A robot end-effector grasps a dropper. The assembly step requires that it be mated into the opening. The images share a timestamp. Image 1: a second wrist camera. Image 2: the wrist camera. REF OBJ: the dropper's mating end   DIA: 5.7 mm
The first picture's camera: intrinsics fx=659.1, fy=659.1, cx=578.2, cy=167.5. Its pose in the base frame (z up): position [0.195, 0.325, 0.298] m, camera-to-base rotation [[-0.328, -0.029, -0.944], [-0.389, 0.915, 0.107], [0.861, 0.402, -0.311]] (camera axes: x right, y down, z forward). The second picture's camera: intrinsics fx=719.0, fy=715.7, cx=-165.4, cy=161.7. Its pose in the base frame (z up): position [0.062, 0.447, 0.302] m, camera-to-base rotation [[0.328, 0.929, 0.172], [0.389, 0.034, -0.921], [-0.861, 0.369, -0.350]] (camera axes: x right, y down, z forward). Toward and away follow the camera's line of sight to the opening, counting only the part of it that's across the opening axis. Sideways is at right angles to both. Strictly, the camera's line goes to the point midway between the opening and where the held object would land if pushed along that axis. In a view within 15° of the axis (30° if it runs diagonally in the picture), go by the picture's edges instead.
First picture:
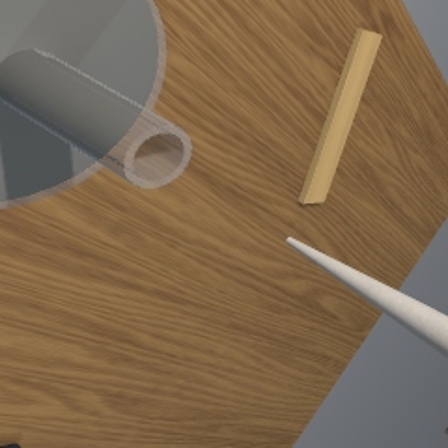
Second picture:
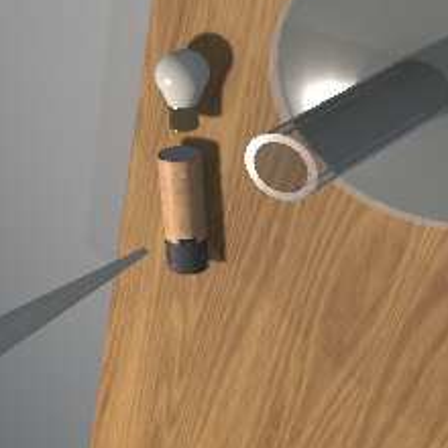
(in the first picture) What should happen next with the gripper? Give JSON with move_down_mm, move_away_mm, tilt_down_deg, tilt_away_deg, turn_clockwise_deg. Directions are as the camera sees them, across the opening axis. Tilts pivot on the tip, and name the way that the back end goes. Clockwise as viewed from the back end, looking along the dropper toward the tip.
{"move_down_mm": -0.8, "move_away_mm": 0.3, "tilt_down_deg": 0, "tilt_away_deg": 0, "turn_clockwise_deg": 0}
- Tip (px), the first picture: (288, 240)
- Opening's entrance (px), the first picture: (159, 157)
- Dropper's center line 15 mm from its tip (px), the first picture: (358, 282)
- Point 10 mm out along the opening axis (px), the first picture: (197, 180)
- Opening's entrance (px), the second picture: (279, 167)
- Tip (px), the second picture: (145, 250)
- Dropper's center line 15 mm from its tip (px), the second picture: (71, 293)
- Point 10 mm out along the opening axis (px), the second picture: (240, 190)
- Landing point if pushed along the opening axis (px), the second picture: (283, 170)
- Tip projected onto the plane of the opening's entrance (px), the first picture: (155, 160)
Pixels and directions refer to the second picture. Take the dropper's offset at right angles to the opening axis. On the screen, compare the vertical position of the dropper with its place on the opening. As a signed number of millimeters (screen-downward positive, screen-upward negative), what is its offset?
+1 mm
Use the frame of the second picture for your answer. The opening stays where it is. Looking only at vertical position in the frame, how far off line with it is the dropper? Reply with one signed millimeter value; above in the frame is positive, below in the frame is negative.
-1 mm
